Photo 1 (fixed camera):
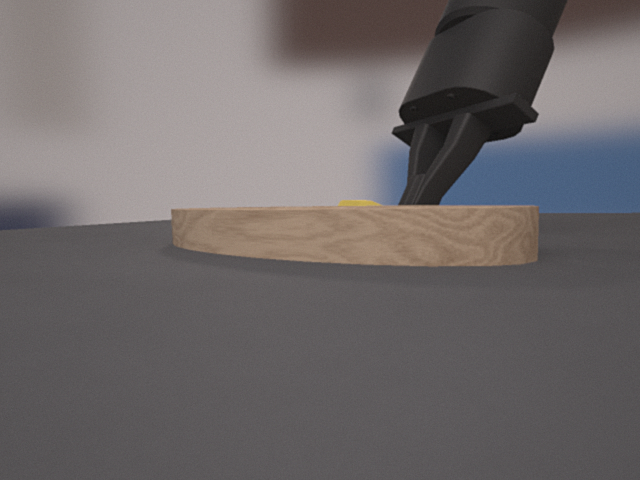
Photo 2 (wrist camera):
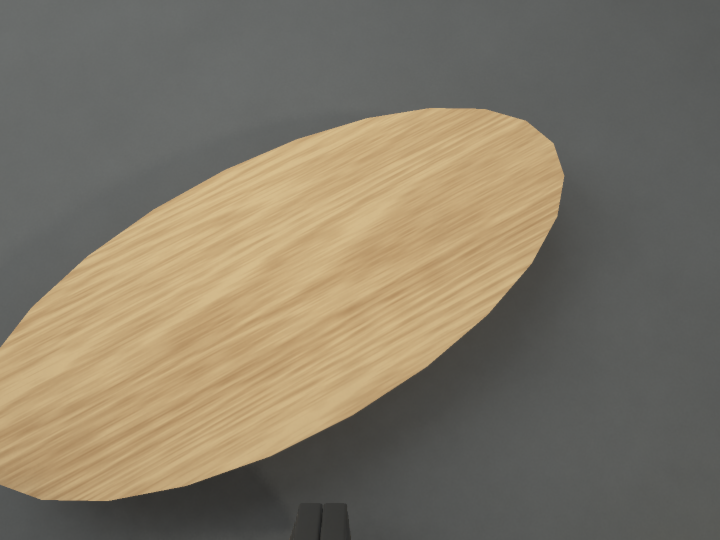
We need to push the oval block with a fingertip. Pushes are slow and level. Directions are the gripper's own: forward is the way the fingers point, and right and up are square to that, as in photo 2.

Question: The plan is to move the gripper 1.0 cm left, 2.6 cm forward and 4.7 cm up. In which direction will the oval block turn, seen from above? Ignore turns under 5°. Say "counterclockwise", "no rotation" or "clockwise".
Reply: no rotation
